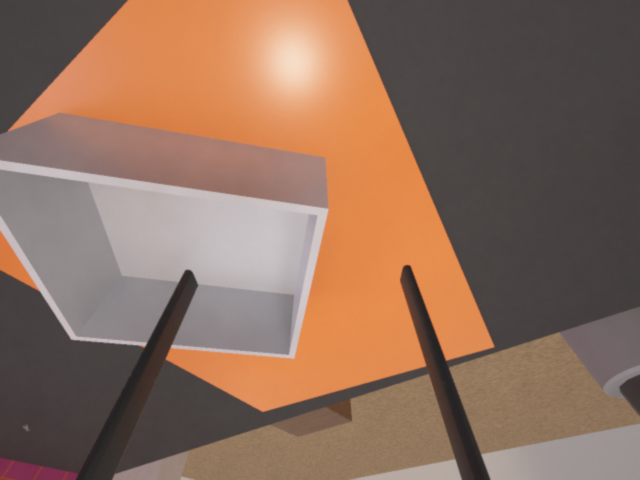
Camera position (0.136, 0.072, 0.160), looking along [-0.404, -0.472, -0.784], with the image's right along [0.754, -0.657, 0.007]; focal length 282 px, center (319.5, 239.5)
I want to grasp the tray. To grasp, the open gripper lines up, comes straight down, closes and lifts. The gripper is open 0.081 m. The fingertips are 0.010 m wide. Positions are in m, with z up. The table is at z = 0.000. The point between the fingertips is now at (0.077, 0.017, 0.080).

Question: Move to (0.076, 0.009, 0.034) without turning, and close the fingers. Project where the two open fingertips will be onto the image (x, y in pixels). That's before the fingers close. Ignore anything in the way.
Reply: (237, 223) and (386, 219)

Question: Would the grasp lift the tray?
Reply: Yes
